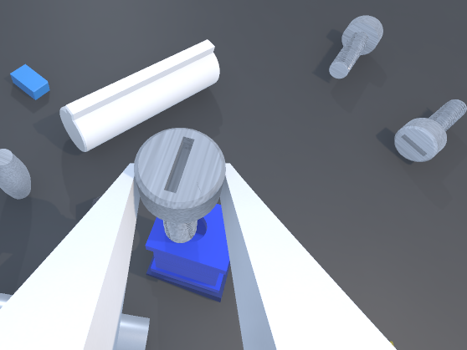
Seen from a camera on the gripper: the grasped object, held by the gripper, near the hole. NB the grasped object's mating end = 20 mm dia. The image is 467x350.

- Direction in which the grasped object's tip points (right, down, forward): [0.00, 0.44, 0.90]
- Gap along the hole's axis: 1.0 mm
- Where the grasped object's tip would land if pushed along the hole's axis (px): (180, 228)
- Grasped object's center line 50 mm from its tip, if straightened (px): (180, 188)
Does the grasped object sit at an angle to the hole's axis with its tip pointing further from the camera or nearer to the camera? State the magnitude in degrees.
Further, 5 deg
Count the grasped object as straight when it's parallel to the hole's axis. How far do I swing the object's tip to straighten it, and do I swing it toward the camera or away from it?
5°, toward the camera
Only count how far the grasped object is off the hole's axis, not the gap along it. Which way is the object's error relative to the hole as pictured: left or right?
Left
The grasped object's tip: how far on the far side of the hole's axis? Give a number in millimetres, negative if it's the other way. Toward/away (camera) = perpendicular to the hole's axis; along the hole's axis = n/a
-1.8
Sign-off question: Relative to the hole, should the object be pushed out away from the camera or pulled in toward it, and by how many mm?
Out away from the camera, 1.8 mm
